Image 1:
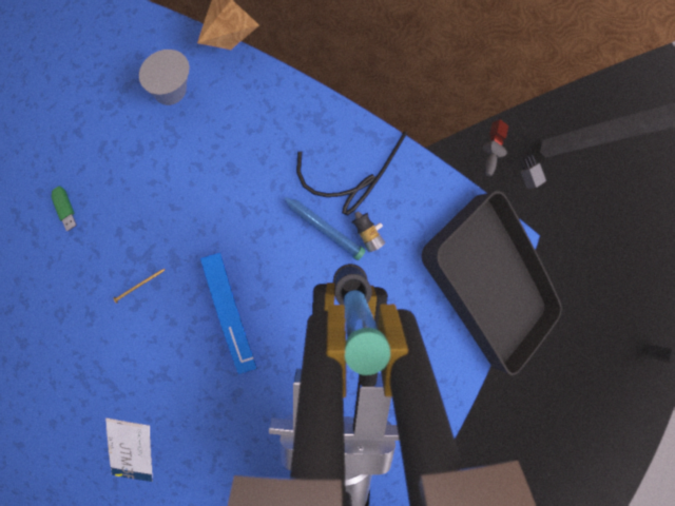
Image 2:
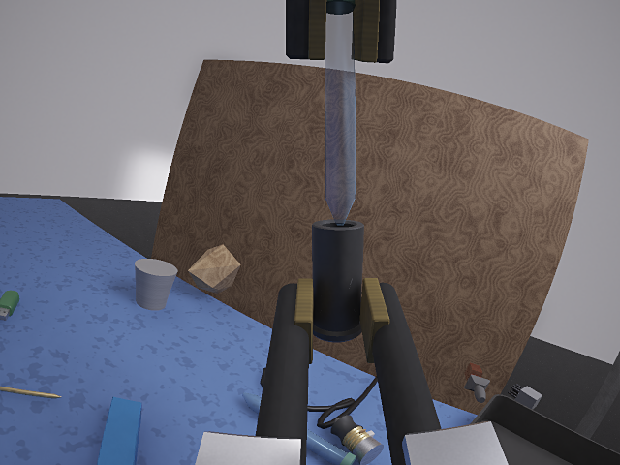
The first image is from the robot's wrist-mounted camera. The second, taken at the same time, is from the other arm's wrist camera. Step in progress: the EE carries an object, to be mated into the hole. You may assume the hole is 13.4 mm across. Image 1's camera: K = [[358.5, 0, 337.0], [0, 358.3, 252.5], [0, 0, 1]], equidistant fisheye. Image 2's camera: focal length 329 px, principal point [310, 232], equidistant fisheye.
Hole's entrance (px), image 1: [353, 292]
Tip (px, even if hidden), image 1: [353, 297]
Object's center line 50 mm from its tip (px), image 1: [359, 319]
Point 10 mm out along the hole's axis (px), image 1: [354, 295]
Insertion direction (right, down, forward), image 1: [0.00, -0.06, 1.00]
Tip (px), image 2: [339, 224]
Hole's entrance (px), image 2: [338, 223]
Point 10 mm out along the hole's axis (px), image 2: [338, 198]
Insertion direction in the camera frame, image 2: [0.00, 0.98, 0.21]
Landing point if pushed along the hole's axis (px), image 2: [339, 225]
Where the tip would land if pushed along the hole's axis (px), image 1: [353, 297]
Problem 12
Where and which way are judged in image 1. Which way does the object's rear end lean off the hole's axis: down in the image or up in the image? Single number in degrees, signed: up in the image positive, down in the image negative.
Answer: -0.1
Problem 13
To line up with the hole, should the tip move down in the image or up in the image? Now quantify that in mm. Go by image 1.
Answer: Up, 2.9 mm
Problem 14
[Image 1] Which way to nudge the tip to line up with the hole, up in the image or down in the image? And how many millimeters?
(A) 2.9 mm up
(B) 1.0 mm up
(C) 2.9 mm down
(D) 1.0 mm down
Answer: A
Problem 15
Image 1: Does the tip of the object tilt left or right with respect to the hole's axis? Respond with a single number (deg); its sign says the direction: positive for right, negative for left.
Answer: 0.0
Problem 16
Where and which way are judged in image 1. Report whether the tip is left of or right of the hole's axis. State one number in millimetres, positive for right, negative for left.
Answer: 0.3
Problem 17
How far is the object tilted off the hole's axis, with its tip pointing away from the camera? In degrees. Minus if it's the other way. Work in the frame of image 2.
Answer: 0.1
